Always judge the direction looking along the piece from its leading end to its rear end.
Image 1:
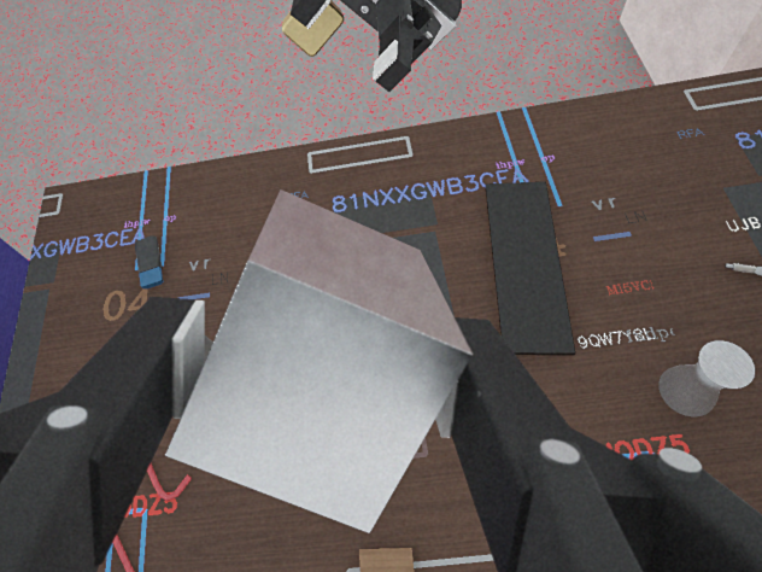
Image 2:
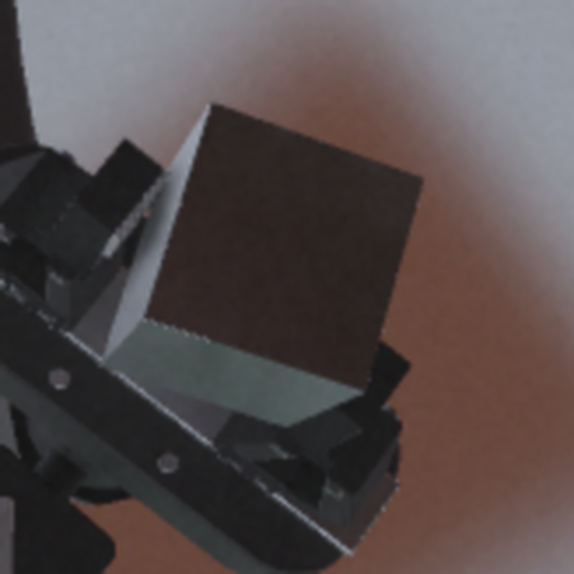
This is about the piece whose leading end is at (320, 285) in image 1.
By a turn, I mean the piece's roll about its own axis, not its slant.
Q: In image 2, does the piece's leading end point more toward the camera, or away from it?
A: toward

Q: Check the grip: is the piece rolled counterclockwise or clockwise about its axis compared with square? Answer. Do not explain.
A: counterclockwise

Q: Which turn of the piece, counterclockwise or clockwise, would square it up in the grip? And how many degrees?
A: clockwise, 20 degrees
